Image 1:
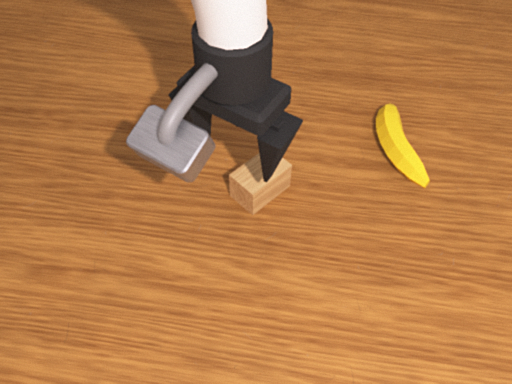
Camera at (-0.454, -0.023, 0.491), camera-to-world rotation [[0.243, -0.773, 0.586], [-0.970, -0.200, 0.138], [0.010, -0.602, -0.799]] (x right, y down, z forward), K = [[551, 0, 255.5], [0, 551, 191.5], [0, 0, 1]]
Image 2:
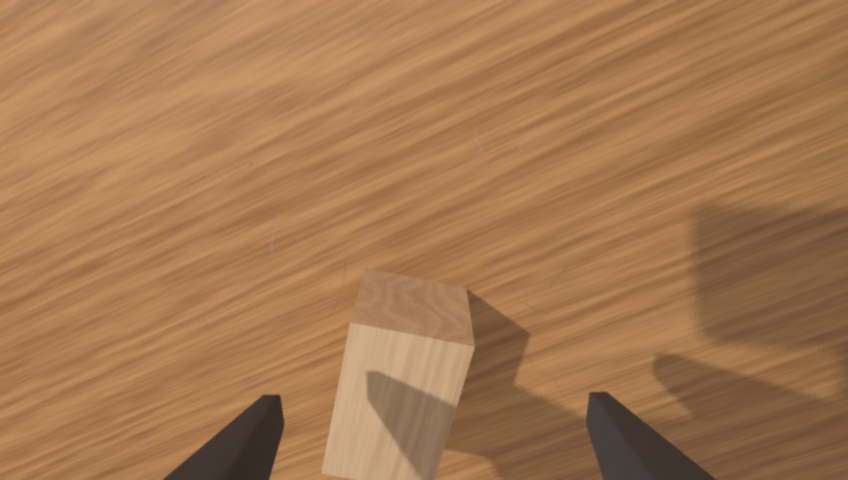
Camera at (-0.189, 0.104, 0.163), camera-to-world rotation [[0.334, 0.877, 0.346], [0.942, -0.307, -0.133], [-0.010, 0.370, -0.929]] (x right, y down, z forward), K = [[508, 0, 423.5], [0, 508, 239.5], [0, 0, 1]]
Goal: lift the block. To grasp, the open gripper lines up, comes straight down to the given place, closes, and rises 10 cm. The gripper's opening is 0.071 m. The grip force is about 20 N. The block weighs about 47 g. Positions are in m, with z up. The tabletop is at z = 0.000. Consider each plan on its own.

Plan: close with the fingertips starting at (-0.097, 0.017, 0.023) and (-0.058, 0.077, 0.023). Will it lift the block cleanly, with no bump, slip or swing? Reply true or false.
true

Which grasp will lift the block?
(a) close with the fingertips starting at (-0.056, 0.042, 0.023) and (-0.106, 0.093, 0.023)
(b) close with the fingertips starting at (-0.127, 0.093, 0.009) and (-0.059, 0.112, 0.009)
(a)

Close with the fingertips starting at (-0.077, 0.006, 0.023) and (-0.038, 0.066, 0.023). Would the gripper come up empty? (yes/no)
yes

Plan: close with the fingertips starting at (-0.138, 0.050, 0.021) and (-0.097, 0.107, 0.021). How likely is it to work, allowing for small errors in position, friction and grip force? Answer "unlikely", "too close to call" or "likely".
too close to call

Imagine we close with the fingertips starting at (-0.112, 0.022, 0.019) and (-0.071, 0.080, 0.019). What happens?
It's held firmly, and lifts cleanly.

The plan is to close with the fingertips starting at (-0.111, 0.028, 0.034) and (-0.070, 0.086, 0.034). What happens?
It's held firmly, and lifts cleanly.

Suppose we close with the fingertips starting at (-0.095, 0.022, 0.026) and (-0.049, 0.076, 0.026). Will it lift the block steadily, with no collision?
Yes.

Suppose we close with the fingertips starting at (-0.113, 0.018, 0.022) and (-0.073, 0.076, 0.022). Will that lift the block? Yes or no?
Yes
